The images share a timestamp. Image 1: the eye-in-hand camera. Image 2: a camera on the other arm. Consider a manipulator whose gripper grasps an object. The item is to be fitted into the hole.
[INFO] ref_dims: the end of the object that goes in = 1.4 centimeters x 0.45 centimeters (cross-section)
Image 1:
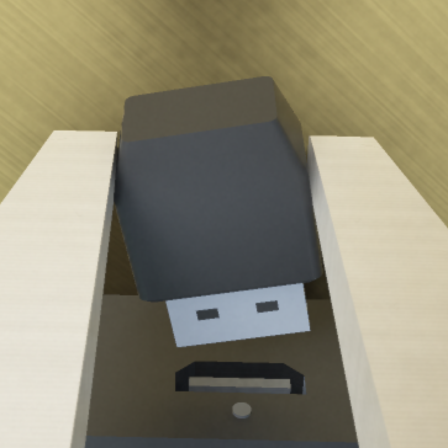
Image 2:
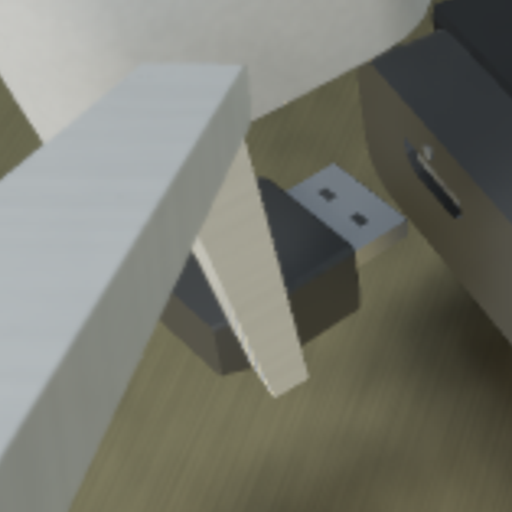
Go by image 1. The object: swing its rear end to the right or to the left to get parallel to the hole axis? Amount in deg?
Right, 11°
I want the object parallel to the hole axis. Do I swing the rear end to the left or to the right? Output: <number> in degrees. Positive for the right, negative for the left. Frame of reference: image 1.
11
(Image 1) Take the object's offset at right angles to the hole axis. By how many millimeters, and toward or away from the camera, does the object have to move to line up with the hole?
1.0 mm away from the camera.
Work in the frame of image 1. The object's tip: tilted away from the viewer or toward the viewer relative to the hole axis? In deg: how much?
Away, 2°
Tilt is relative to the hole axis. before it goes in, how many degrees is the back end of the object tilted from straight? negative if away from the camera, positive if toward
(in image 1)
+2°
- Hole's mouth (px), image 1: (240, 377)
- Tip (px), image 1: (242, 325)
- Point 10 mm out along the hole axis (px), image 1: (244, 307)
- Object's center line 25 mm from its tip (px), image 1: (203, 132)
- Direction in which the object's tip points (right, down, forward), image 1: [0.18, 0.83, 0.53]
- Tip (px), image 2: (372, 203)
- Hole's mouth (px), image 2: (432, 182)
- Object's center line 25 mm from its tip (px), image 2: (201, 308)
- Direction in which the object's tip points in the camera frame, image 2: [0.69, -0.44, 0.57]
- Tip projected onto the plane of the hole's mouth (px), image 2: (432, 176)
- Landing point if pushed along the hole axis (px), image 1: (239, 383)
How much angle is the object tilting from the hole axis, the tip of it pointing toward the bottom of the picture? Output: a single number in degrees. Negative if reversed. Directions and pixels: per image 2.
-7
